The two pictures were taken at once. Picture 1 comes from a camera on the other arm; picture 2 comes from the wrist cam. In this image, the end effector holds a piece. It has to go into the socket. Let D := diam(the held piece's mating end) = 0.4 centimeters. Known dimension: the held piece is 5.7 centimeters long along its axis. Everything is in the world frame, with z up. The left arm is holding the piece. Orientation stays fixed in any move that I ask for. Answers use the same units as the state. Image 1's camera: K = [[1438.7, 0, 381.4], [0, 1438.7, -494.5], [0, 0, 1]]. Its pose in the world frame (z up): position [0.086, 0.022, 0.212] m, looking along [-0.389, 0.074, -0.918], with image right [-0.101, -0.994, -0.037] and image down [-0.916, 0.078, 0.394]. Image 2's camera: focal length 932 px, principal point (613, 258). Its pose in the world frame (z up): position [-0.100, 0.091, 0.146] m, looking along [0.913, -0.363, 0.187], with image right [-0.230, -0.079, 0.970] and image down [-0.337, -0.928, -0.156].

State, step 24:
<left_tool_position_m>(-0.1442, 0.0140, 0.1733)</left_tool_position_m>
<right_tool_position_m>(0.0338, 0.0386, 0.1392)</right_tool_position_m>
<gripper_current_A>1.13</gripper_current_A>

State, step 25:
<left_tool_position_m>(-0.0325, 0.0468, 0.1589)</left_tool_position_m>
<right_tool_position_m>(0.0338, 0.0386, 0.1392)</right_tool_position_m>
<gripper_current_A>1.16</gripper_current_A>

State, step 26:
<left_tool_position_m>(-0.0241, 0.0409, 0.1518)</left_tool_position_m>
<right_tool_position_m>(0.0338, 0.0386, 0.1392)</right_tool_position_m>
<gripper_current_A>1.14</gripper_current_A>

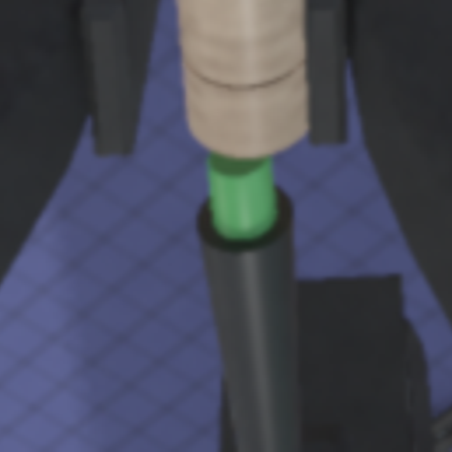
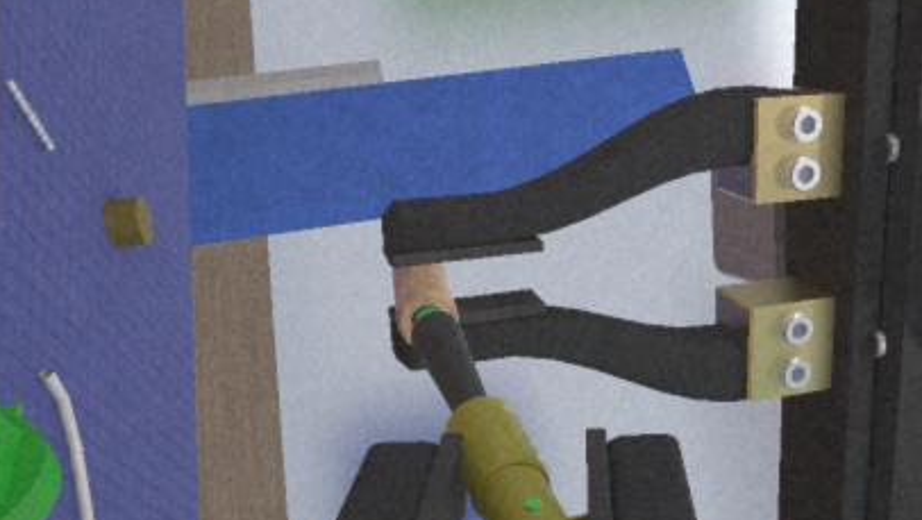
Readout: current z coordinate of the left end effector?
0.1518 m
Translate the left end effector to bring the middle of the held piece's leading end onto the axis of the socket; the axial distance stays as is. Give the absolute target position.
(-0.0242, 0.0399, 0.1516)
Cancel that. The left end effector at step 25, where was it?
(-0.0325, 0.0468, 0.1589)
